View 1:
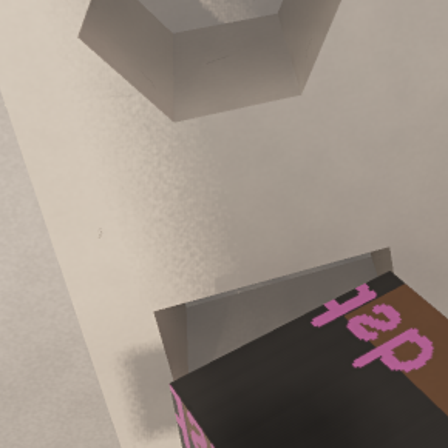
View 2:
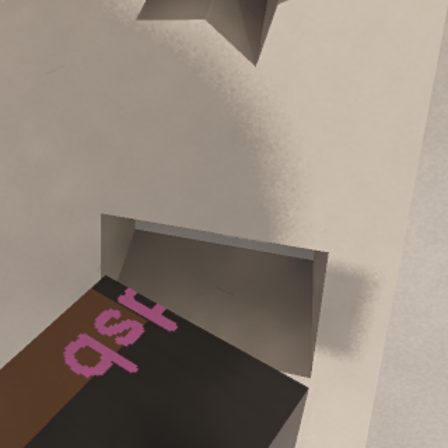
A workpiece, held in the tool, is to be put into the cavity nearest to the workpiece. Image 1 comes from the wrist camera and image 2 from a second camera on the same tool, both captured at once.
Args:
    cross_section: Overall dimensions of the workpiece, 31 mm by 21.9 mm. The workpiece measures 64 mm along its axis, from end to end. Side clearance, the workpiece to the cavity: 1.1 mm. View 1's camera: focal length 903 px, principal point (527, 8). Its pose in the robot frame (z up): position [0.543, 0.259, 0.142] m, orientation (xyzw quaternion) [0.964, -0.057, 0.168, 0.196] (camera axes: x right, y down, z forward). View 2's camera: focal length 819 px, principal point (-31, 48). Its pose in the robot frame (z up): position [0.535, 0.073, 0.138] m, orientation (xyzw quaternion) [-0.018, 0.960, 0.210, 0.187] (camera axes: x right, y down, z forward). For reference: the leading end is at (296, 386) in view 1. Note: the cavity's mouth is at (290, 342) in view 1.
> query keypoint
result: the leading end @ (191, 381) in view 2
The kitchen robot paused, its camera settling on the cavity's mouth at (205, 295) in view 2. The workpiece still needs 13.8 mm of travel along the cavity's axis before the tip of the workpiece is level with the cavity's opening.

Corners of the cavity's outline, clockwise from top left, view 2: (101, 213), (328, 252), (310, 378), (100, 331)
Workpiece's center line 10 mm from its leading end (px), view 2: (154, 425)
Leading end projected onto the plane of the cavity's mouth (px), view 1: (284, 318)
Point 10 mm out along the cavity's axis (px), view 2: (196, 339)

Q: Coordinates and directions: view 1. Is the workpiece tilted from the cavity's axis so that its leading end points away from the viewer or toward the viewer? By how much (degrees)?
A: Away, 1°

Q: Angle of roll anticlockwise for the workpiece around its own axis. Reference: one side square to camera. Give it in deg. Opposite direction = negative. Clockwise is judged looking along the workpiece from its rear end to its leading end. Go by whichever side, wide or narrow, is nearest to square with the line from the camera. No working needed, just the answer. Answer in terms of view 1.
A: -23
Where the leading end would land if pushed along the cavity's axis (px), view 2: (203, 317)

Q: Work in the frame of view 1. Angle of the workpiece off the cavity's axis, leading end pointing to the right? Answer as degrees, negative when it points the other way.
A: -21

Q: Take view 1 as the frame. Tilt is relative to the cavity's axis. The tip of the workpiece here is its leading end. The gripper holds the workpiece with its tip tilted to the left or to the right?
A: The tip is tilted to the left.

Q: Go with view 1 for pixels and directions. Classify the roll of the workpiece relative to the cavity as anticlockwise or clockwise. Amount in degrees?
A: Clockwise, 4°

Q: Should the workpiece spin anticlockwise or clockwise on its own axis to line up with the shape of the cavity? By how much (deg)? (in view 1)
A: Anticlockwise, 4°
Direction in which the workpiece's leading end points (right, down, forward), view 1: [-0.66, -0.26, 0.70]
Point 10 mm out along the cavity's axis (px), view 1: (298, 390)

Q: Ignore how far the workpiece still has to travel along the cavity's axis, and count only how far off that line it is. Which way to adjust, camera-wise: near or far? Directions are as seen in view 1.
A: Far.

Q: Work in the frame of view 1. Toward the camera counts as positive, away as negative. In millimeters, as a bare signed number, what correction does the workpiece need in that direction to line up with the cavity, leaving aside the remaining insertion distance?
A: -4.5
